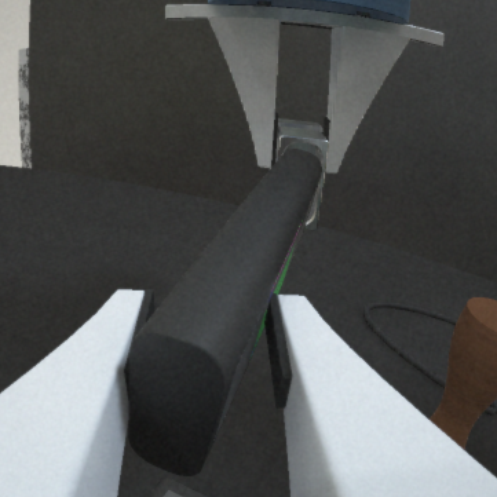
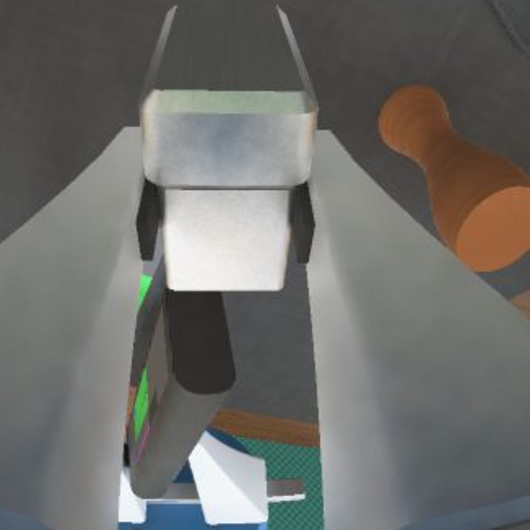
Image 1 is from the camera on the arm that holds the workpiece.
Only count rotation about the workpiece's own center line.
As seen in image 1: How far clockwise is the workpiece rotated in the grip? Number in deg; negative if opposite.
8.0
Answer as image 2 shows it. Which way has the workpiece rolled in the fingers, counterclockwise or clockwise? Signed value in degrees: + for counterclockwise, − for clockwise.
8.0
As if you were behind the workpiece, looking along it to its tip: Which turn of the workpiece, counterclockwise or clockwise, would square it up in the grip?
Counterclockwise
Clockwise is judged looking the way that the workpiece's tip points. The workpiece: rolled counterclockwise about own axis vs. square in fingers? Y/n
No
